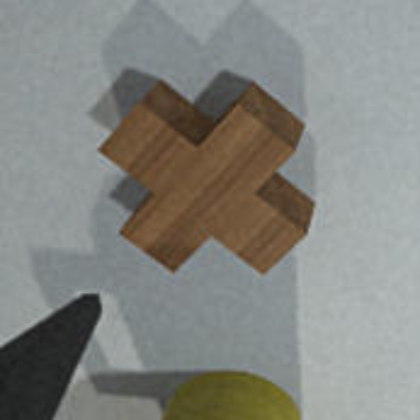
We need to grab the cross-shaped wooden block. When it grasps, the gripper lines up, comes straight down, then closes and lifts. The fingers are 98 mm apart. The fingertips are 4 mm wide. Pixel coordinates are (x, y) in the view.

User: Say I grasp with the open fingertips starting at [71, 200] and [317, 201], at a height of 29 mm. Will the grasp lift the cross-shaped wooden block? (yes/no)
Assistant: no
